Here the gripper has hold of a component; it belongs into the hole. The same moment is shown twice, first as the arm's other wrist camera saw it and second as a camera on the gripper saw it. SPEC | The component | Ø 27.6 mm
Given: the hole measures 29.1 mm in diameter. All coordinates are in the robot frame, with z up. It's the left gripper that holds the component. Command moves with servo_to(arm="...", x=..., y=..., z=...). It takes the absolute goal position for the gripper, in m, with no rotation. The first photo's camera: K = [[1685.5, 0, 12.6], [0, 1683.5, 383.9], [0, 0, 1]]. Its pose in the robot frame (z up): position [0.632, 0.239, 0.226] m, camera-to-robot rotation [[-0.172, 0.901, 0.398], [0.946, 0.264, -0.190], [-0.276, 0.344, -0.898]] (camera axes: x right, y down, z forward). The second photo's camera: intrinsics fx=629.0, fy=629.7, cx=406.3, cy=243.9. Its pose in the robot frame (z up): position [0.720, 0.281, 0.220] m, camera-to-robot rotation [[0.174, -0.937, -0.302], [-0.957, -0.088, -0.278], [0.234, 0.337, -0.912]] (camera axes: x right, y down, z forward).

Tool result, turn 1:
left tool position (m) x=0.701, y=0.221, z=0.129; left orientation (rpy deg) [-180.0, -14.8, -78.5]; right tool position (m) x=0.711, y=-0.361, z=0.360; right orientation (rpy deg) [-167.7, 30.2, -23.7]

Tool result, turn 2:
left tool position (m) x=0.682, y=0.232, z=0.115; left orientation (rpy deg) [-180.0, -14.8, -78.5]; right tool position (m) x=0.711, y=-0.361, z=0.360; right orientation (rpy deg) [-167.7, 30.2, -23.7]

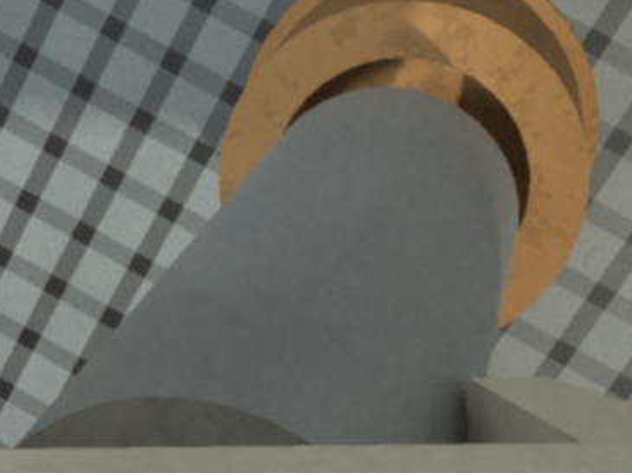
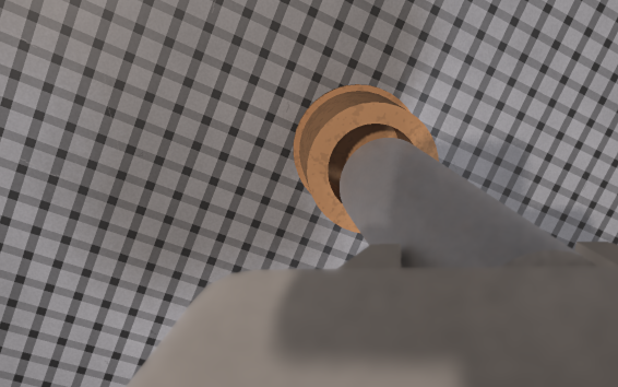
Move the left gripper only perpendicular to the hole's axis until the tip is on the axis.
servo_to(arm="left", x=0.682, y=0.233, z=0.115)

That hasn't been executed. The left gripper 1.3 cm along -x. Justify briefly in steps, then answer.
Now at x=0.682, y=0.232, z=0.115
Move by x=-0.013, y=0.000, z=0.000
x: 0.682 - 0.013 = 0.669
y: 0.232 + 0.000 = 0.232
z: 0.115 + 0.000 = 0.115
Answer: servo_to(arm="left", x=0.669, y=0.232, z=0.115)
